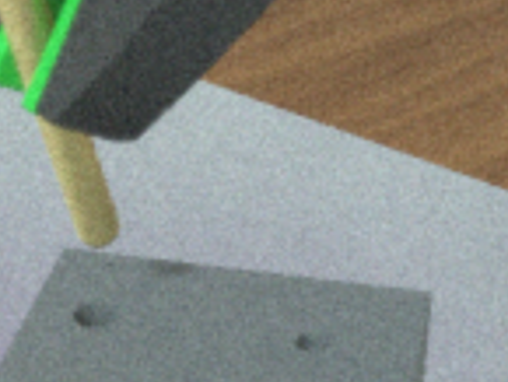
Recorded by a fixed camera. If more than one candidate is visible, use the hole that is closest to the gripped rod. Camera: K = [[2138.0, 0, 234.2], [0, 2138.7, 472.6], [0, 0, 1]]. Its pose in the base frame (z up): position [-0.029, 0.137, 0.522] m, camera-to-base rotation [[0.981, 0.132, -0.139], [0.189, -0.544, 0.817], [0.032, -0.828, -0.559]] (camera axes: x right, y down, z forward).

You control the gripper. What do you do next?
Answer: Swing the gripped rod's upper end 15° to the right and 13° away from the viewer, pivoting on its tip. Move the gripped rod 0.8 mm to the left. Then push it straight in.
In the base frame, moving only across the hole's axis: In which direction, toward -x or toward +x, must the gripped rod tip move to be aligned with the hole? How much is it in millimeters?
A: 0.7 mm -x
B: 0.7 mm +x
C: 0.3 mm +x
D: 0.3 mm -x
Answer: A
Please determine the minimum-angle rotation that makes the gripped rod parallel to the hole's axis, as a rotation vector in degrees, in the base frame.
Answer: [-16, 11, 0]
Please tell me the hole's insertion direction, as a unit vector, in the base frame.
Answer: [0.00, 0.00, -1.00]
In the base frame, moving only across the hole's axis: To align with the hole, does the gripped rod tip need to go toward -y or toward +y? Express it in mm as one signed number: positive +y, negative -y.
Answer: -0.6
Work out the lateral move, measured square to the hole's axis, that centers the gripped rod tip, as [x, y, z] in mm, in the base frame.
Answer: [-0.7, -0.6, 0.0]
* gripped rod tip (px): (103, 241)
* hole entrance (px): (97, 315)
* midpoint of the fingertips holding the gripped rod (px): (45, 106)
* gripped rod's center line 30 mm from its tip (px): (36, 48)
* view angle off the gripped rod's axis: 51°
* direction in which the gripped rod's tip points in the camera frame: [0.21, 0.66, 0.72]
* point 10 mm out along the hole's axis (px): (96, 245)
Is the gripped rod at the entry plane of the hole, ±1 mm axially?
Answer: no
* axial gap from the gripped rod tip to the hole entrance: 10.3 mm
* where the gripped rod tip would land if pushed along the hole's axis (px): (103, 314)
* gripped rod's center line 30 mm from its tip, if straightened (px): (102, 12)
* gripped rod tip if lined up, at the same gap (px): (96, 243)
